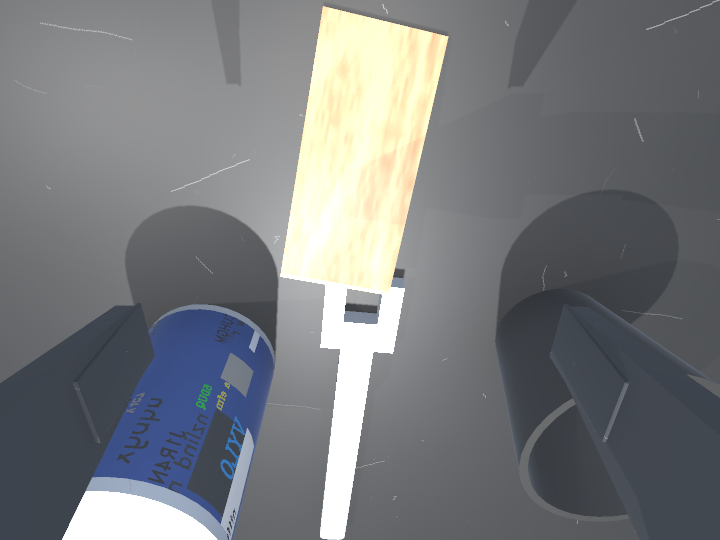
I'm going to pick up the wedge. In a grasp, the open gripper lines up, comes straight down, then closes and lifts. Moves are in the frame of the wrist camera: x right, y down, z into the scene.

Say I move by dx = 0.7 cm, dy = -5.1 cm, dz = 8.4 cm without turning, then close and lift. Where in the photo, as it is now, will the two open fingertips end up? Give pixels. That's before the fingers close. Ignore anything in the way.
[254, 191] and [489, 192]

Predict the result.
It's held firmly, and lifts cleanly.

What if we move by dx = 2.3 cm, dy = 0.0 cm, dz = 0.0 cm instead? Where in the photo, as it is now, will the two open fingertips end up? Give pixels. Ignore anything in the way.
[235, 330] and [641, 330]

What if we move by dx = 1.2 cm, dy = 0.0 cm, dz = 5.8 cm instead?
[249, 309] and [519, 310]

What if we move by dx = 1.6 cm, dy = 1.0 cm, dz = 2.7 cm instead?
[238, 349] and [566, 349]

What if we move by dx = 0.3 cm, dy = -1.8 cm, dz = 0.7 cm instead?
[169, 262] and [555, 264]

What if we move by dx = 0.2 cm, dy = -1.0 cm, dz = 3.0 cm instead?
[199, 286] and [522, 287]

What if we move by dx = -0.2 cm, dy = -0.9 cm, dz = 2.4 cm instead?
[179, 290] and [516, 291]

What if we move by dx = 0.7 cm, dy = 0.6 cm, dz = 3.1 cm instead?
[214, 336] and [533, 336]

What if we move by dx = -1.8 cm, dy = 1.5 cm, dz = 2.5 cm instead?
[129, 366] and [464, 366]
